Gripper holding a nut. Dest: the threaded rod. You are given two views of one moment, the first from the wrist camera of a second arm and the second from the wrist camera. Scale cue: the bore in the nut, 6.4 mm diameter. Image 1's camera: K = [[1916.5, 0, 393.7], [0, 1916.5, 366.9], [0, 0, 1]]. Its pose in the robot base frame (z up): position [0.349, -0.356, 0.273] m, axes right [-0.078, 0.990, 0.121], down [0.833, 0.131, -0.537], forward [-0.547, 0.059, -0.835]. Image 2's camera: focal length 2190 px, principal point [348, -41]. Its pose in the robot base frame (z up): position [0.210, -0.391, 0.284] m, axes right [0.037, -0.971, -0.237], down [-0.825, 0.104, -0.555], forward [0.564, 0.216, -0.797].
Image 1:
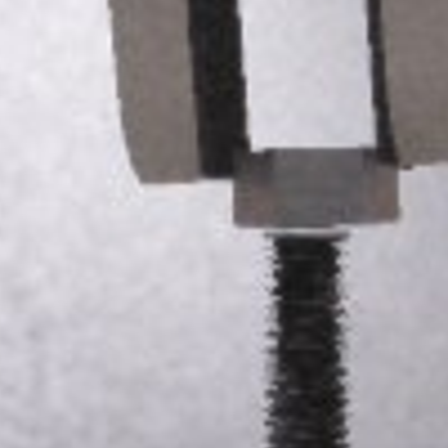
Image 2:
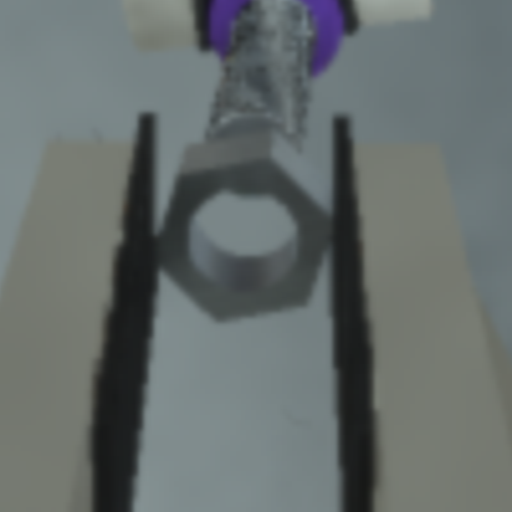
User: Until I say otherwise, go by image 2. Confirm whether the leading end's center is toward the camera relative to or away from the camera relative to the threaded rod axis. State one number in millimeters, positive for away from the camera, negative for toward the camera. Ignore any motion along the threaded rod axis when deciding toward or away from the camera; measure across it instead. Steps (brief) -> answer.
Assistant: Image 2: leading end at [248, 207], threaded rod at [251, 156]
Image 1: leading end at [317, 225], threaded rod at [306, 231]
Let g be the gap along the axis, d the offset away from image 2's camera, and s the offset to the right in image 2
s ≈ 0.4 mm
In image 2 it looks 3.1 mm out along the axis: 0.41 g + 0.91 d = 3.1
In image 1 it looks 0.4 mm out along the axis: 1.0 g - 0.01 d = 0.4
Solving: g = 0.4 mm, d = 3.2 mm
Answer: 3.2
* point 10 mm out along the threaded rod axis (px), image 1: [305, 75]
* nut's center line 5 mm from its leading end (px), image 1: [315, 149]
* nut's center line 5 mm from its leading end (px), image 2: [243, 240]
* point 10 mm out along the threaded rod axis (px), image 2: [238, 228]
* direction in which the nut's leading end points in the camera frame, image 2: [0.02, -0.27, 0.96]
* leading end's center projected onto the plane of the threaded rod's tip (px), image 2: [249, 204]
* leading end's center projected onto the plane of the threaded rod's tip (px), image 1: [317, 231]
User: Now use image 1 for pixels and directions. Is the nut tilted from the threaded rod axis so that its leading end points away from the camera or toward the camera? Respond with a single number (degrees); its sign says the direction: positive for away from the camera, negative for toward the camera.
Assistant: 3
